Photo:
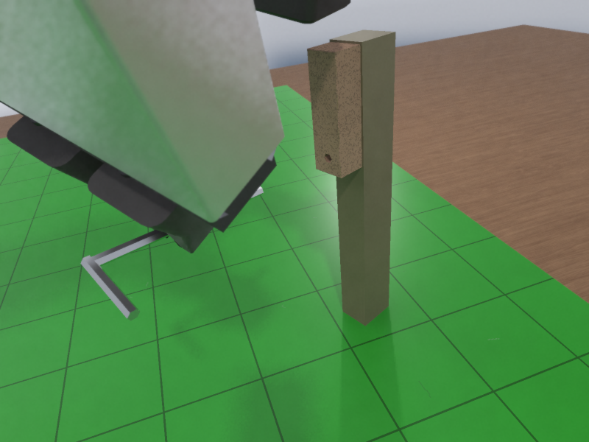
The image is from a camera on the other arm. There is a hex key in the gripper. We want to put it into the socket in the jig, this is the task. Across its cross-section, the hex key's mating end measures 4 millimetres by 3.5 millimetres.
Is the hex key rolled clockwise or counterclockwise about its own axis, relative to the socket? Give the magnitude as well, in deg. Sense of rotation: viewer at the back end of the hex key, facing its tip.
Can't tell exactly from this view: probably between 34.0° clockwise and 8.0° counterclockwise. A closer look or another angle would help.

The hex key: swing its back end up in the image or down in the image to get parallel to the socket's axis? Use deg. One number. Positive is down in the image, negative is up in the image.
+2.2

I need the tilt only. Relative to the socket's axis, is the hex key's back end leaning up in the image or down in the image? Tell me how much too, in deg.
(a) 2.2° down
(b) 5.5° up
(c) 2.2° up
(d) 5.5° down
c

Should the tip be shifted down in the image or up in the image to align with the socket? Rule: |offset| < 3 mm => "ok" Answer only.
ok

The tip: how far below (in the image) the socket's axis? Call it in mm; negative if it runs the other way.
-0.6

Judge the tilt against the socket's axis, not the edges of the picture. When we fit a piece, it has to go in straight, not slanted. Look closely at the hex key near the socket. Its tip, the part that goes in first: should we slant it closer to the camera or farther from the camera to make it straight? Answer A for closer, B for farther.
A

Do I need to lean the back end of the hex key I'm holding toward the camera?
No.

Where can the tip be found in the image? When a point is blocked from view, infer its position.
(260, 190)

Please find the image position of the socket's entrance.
(327, 158)

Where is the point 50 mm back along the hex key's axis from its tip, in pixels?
(153, 236)

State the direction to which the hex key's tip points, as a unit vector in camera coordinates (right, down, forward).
[0.68, -0.35, 0.64]

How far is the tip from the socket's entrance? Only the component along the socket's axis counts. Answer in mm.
40.8 mm

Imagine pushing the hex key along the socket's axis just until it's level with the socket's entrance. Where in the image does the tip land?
(328, 156)

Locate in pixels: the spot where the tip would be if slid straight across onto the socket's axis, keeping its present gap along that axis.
(260, 191)
